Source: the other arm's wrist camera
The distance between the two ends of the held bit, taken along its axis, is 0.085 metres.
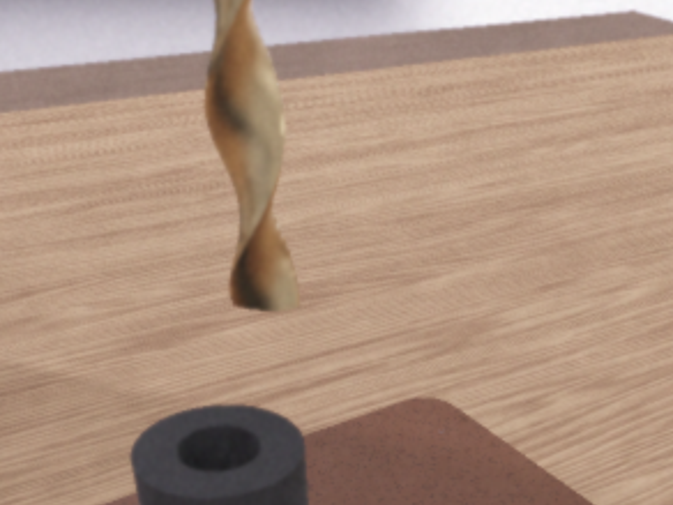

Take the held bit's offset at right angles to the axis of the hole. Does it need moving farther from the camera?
No.
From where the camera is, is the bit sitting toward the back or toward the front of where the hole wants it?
back
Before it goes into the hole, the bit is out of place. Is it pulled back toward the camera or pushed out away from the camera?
Pushed out
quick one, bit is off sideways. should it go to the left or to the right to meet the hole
to the left
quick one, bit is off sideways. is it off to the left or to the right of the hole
to the right
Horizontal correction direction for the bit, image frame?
left
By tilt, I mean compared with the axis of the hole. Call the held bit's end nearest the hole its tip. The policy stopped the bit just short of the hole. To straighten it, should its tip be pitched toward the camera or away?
Its tip should be pitched toward the camera.
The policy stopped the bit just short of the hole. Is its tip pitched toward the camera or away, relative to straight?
Its tip is pitched away from the camera.
